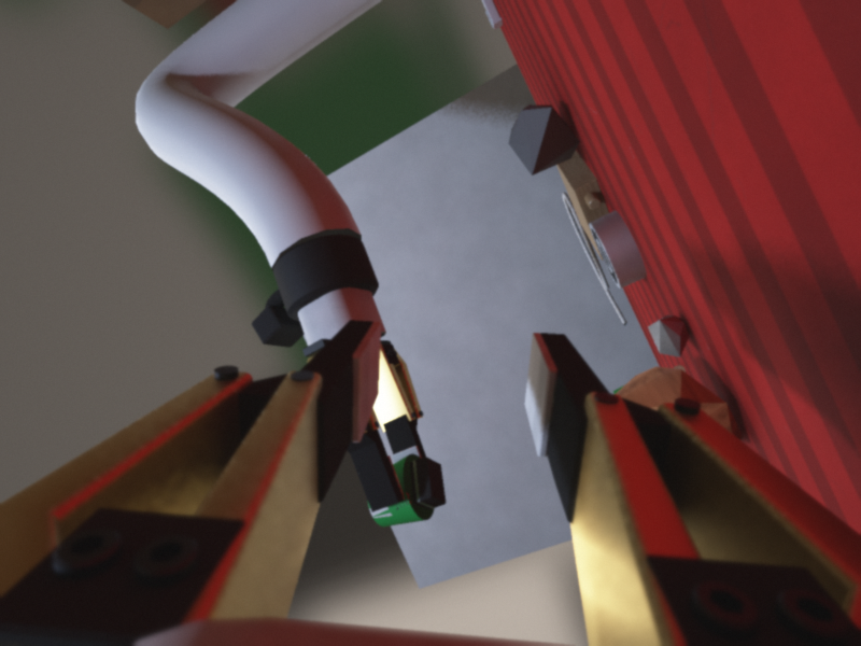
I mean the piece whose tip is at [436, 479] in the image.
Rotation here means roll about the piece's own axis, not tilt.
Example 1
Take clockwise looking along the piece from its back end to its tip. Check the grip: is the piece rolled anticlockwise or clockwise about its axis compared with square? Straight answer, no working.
anticlockwise
